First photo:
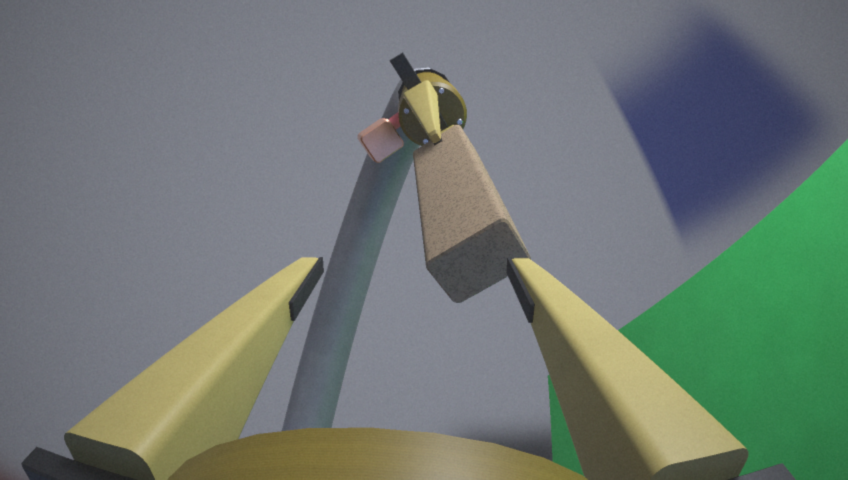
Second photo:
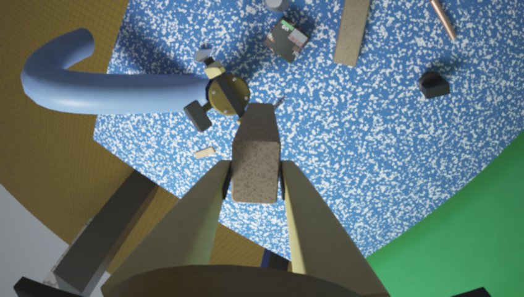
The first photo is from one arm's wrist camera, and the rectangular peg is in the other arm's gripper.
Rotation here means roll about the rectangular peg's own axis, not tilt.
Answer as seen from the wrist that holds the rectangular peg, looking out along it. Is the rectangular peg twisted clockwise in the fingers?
Yes
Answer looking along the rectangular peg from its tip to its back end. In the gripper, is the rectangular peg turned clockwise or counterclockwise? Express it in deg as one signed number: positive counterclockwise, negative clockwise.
3
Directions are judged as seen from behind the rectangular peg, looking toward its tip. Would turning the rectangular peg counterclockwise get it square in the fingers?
Yes
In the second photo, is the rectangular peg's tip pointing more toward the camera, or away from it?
Away
